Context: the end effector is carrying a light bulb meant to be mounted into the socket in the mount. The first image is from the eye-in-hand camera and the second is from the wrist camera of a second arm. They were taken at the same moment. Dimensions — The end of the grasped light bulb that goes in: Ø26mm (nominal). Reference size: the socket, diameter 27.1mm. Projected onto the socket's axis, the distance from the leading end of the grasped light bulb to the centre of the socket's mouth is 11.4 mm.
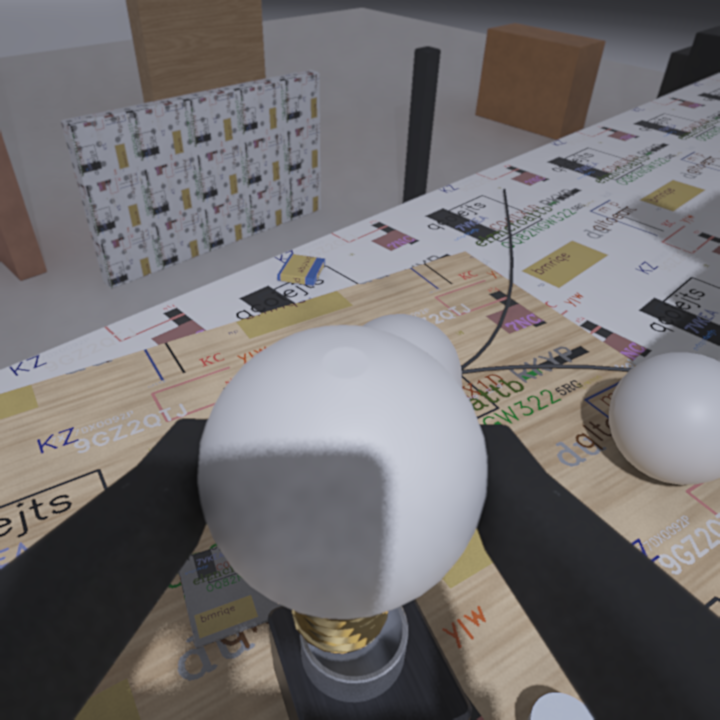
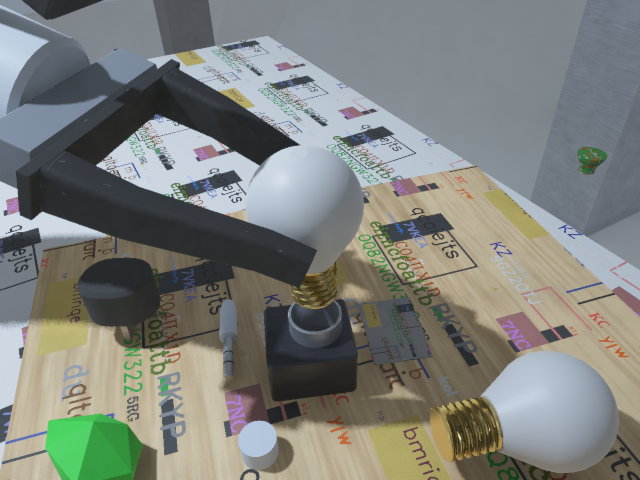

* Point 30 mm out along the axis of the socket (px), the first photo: (357, 564)
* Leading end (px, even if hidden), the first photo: (340, 606)
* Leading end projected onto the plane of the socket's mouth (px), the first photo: (340, 628)
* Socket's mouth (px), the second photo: (314, 312)
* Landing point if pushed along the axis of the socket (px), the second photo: (315, 307)
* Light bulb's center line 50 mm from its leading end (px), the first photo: (342, 493)
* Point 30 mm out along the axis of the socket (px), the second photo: (313, 273)

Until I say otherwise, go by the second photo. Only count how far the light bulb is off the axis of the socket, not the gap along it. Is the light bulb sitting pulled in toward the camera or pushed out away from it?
Pushed out away from the camera, 3.9 mm.

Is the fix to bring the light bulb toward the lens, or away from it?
Toward the lens, 3.9 mm.

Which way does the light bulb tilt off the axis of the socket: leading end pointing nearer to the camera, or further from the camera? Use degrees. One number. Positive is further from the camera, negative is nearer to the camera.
-0.9
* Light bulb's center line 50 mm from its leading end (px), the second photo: (306, 220)
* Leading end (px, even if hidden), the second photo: (315, 293)
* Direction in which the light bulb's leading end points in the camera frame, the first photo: [-0.03, 0.75, 0.67]
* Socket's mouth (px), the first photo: (354, 626)

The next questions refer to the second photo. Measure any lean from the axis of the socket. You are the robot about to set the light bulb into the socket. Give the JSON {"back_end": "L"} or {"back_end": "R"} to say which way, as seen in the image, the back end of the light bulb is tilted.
{"back_end": "L"}
